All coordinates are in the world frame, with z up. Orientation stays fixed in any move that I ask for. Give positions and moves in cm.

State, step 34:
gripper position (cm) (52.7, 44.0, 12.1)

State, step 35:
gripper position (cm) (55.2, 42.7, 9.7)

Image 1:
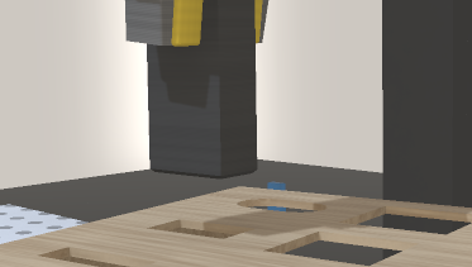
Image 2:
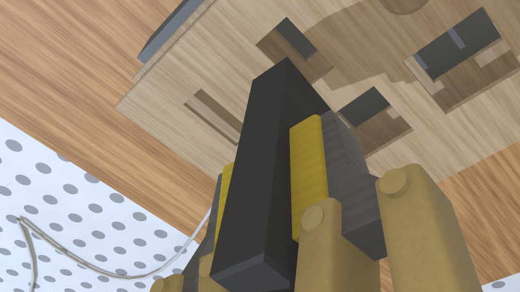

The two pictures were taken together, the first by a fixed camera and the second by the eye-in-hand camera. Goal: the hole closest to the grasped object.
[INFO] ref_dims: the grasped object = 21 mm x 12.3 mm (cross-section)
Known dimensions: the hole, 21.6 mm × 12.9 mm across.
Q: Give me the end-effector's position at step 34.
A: (52.7, 44.0, 12.1)

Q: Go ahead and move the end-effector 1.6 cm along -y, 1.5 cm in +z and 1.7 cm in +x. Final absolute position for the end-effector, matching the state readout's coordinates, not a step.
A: (56.9, 41.1, 11.2)
